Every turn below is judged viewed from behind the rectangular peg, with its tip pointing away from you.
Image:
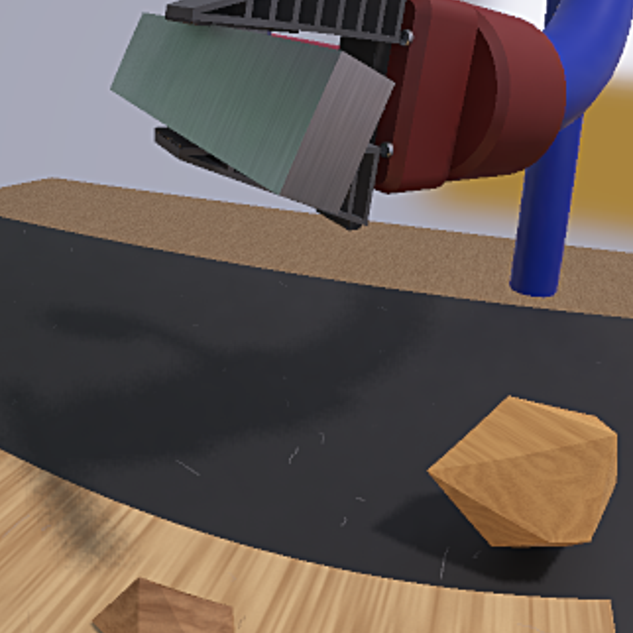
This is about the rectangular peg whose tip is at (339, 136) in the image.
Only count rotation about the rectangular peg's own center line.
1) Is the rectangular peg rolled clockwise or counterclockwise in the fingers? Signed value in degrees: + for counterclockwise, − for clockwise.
19.9
